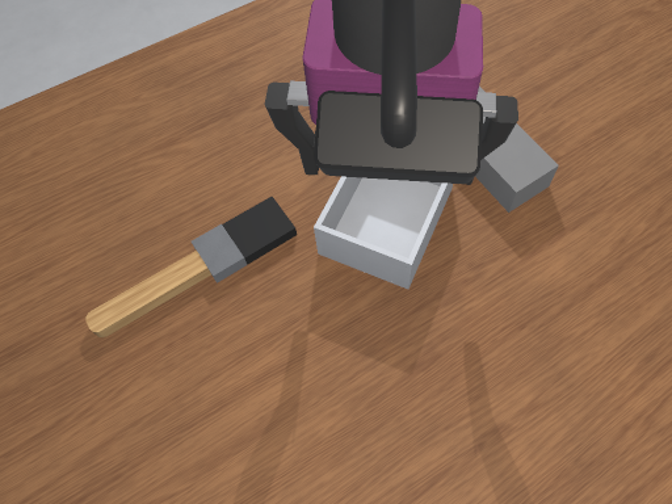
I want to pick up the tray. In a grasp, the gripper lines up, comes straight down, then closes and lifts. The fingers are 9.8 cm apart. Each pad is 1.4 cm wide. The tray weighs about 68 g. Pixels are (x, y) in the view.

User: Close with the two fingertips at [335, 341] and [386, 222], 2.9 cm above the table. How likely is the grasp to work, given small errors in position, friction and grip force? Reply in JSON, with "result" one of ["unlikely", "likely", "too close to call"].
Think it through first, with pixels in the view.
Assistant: Way in: clear.
The fingers overlap it by 1.4 cm from their tips.
Width at the pads: 0.3 cm
Once gripped, the pads press on it head-on.
Weight: about 68 g
Center of mass: [387, 209], 4.7 cm horizontally from the middle of where it's gripped
The pads can hold that.
Answer: {"result": "likely"}
